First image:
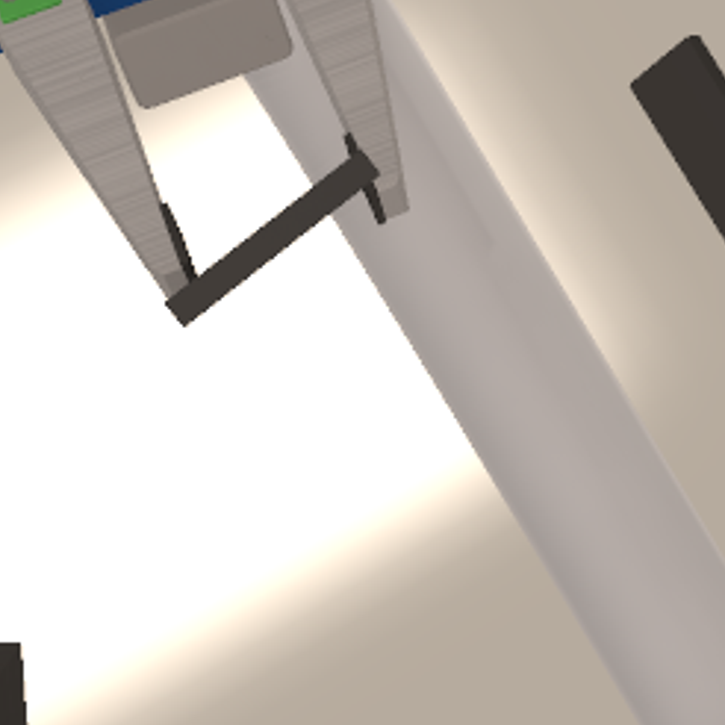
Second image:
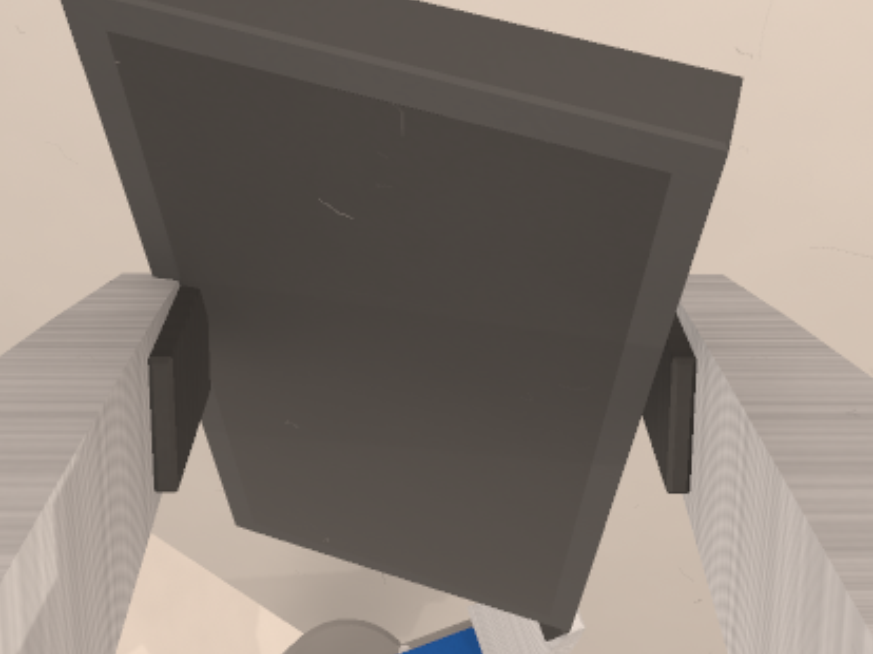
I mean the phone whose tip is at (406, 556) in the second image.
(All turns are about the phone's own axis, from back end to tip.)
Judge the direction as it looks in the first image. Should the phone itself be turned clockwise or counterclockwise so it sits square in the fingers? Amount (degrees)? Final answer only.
17 deg clockwise
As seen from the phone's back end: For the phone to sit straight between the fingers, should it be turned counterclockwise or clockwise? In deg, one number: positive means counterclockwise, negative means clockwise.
17
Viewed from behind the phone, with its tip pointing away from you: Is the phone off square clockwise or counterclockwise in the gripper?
clockwise
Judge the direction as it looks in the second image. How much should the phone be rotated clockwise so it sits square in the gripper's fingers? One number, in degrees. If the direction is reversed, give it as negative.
-17
